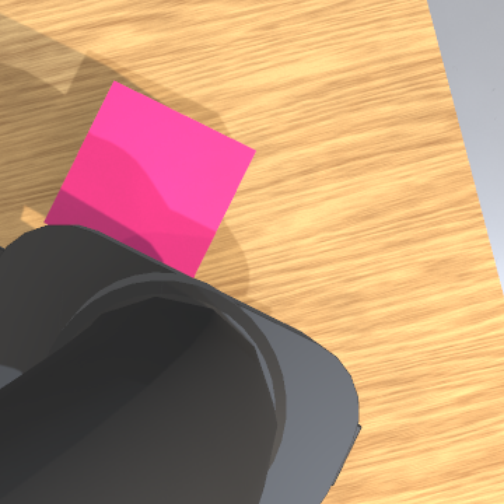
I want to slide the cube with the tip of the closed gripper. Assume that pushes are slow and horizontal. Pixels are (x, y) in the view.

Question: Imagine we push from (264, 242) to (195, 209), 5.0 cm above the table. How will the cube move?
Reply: It slides along with almost no turn.
